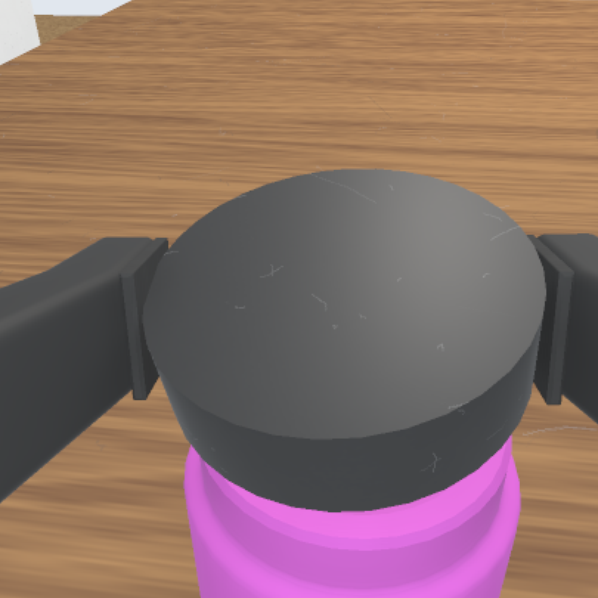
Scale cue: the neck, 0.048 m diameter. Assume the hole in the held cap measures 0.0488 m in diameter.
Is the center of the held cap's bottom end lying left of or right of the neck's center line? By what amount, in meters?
0.0013 m left

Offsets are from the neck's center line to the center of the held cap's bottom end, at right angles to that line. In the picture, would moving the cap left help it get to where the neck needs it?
No

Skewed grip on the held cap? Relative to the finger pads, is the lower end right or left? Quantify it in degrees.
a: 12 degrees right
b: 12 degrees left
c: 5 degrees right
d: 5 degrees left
c

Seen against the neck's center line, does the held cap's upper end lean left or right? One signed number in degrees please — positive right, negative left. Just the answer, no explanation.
-6

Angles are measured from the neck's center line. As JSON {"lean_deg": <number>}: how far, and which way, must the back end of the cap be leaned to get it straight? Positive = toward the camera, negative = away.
{"lean_deg": -8}

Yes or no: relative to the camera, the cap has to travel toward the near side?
Yes

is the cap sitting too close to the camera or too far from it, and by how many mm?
too far from the camera, 1.3 mm

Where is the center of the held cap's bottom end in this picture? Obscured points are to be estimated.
(345, 346)

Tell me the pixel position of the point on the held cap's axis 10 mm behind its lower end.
(339, 296)

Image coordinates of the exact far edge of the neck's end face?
(354, 317)

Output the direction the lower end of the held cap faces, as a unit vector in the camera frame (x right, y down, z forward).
[0.13, 0.78, 0.62]

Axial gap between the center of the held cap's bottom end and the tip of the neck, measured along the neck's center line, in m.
0.0106 m

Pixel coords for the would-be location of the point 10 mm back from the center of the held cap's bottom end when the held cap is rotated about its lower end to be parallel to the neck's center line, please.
(347, 290)

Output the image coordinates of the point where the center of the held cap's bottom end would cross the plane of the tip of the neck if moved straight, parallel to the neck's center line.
(343, 399)

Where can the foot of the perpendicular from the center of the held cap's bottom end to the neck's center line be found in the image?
(354, 352)
